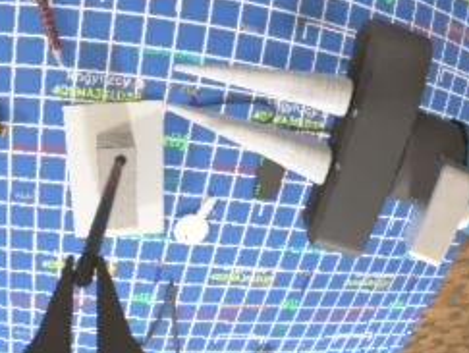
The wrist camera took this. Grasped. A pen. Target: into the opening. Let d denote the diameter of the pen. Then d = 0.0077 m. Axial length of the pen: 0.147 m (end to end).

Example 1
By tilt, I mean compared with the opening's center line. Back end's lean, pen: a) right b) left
b

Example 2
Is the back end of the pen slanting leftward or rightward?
It slants leftward.

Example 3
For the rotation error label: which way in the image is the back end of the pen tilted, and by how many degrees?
Left, 8°

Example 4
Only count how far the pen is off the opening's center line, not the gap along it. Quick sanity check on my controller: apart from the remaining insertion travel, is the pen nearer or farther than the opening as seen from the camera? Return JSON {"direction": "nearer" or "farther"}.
{"direction": "nearer"}

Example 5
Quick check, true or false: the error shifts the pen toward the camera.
True

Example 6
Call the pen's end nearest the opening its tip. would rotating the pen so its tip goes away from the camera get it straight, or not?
no

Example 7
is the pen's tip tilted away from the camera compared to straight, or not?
yes
